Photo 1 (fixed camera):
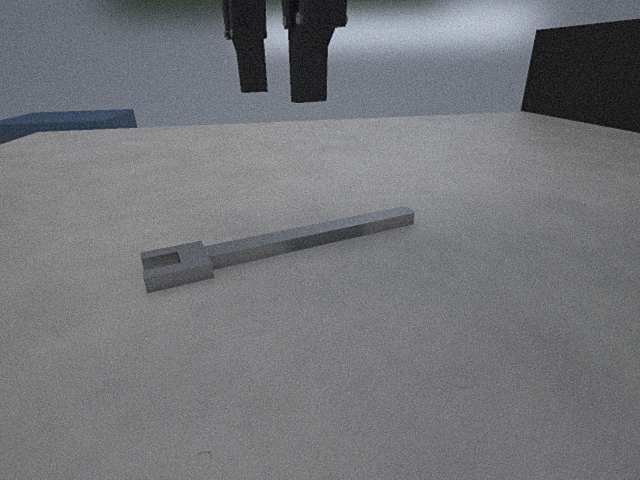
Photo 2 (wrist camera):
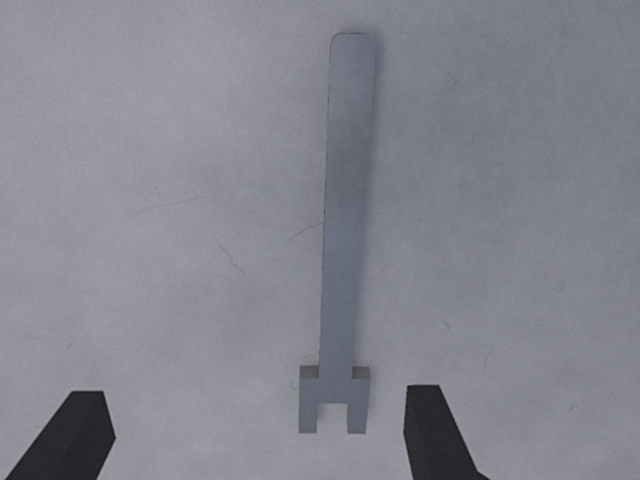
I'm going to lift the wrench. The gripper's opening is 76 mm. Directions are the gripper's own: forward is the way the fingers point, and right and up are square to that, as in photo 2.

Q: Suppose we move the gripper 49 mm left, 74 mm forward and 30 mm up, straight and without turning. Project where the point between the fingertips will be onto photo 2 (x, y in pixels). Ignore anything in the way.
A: (140, 205)

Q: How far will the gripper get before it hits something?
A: All the way

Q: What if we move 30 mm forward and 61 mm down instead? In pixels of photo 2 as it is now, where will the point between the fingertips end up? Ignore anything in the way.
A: (278, 475)

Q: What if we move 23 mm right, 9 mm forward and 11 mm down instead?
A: (344, 417)

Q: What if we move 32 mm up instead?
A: (247, 309)

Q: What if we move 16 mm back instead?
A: (249, 466)

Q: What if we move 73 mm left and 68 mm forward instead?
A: (87, 283)

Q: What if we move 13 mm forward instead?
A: (262, 379)

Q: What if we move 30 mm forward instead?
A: (268, 340)
